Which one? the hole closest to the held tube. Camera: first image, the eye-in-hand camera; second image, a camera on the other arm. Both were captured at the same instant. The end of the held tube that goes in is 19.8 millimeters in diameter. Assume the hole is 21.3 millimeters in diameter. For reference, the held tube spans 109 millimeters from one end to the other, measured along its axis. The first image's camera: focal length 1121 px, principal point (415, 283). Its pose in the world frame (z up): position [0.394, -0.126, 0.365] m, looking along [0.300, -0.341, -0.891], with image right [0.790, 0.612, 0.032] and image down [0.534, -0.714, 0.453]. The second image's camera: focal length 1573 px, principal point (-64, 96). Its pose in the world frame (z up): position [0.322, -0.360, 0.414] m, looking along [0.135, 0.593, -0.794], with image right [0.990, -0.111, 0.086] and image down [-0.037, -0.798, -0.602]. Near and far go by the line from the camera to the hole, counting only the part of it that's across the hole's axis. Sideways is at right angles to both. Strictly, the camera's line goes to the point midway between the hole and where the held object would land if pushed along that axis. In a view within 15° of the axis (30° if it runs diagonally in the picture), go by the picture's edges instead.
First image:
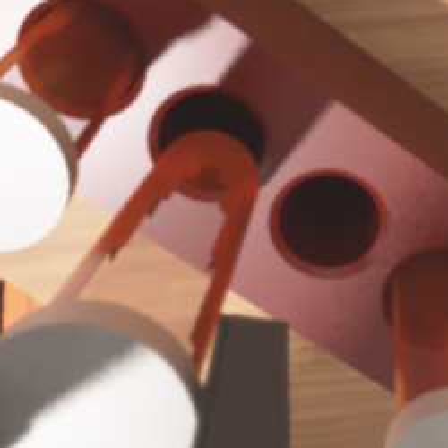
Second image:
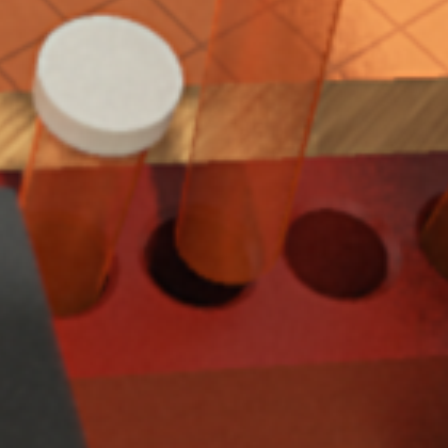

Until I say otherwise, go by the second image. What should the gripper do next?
Tilt the held tube's back end 7.4° to the right and 4.1° nearer to the camera, pivoting on its tip. Move the held tube 0.40 cm to the left and 0.10 cm further from the camera. Then guide it straight in.
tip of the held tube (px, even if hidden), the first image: (208, 180)
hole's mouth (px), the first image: (210, 145)
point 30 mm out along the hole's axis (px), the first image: (187, 204)
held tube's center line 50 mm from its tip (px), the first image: (168, 257)
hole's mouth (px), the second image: (199, 255)
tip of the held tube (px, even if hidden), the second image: (227, 245)
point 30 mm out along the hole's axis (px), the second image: (235, 169)
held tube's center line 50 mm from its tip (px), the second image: (266, 59)
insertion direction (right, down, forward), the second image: [-0.09, 0.60, 0.79]
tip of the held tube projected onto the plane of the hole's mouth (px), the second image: (216, 267)
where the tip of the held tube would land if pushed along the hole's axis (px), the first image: (214, 164)
